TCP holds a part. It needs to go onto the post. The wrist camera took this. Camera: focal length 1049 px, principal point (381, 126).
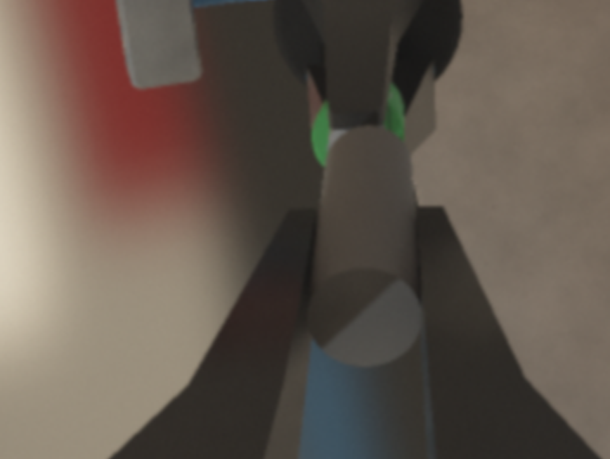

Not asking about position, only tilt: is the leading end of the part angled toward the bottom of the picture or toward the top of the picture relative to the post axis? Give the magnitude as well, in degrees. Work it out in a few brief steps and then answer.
Leading end at (368, 165)
50 mm back along its center line: (364, 301)
If it were straight, that would be at (360, 228)
The difference has a component of 75.5 px toward the bottom of the picture
At about 6.46 px/mm, that's 75.5 / 6.46 = 11.7 mm
Its tail end leans asin(11.7 / 50) = 14° that way, so its leading end points toward the top of the picture
=> 14° up

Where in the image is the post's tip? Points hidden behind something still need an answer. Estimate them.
(353, 158)

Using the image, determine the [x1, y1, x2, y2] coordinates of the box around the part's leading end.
[325, 125, 411, 203]

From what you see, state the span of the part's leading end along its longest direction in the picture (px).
86

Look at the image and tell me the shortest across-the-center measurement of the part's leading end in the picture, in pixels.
78

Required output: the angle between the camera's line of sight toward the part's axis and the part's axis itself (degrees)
24

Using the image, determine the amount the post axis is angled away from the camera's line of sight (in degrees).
11

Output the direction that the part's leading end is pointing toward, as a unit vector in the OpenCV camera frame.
[0.00, -0.38, 0.93]

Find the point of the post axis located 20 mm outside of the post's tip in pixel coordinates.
(349, 177)

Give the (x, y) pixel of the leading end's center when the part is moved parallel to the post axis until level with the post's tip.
(370, 156)
